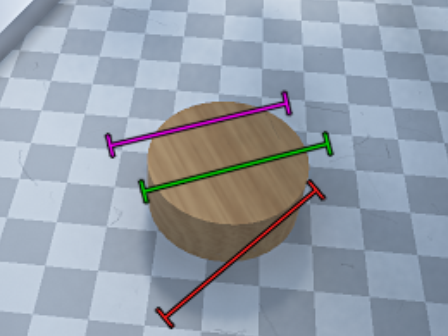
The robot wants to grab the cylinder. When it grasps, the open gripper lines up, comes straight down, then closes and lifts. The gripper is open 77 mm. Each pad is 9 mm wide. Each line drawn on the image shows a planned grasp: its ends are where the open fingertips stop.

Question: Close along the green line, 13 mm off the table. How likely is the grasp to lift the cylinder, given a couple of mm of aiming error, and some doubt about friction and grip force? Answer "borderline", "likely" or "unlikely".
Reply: likely
